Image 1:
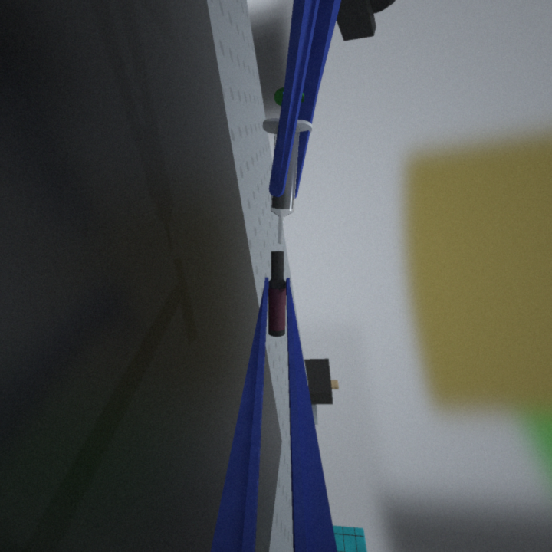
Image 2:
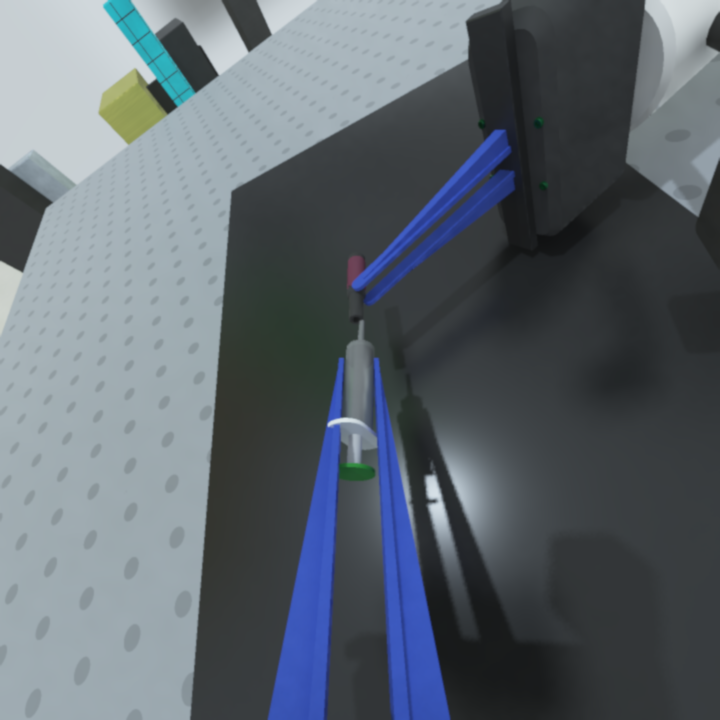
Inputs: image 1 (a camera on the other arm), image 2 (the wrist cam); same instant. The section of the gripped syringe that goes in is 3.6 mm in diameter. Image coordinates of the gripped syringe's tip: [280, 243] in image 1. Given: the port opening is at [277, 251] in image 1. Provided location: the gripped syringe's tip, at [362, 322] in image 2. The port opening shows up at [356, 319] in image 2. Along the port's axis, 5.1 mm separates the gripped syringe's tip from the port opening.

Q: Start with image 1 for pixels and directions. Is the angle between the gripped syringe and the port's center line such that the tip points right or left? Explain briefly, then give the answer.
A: Tip at [280, 243]
20 mm back along its center line: [282, 209]
If it were straight, that would be at [280, 209]
The difference has a component of 1.7 px right
At about 1.68 px/mm, that's 1.7 / 1.68 = 1.0 mm
Its tail end leans asin(1.0 / 20) = 3° that way, so its tip points left
So: left
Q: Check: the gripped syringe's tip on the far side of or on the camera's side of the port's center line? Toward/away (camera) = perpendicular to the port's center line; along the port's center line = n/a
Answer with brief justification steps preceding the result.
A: Image 1: tip at [280, 243], port at [277, 251]
Image 2: tip at [362, 322], port at [356, 319]
Let g be the gap along the axis, d the offset away from image 1's camera, and s the offset to the right in image 1
s ≈ 1.4 mm
In image 1 it looks 4.8 mm out along the axis: 1.0 g + 0.07 d = 4.8
In image 2 it looks 3.2 mm across the axis (right is positive): -0.86 d - 0.51 s = 3.2
Solving: g = 5.1 mm, d = -4.6 mm
So: camera's side
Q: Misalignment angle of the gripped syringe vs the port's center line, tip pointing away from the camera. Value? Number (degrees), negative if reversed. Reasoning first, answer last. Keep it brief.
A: If it were straight, the gripped syringe would be seen about 88° from end-on
It's seen about 89° from end-on
Its tail end leans 89 - 88 = 1° away from the camera, so its tip points towards the camera
So: -1
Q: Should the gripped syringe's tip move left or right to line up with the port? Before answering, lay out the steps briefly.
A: Tip at [280, 243], port at [277, 251]
Gap along the axis ≈ 5.1 mm
Pushed straight in, it lands at [279, 252]
Its miss has a component of 2.3 px right
Scale that way ≈ 1.61 px/mm
Offset = 2.3 / 1.61 = 1.4 mm
So: left
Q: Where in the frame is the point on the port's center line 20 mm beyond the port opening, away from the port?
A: [278, 218]
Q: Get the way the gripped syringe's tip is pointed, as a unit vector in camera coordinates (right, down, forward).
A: [-0.06, 0.99, 0.16]
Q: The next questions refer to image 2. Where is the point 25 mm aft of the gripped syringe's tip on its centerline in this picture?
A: [360, 358]
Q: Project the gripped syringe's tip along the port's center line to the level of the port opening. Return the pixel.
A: [362, 315]
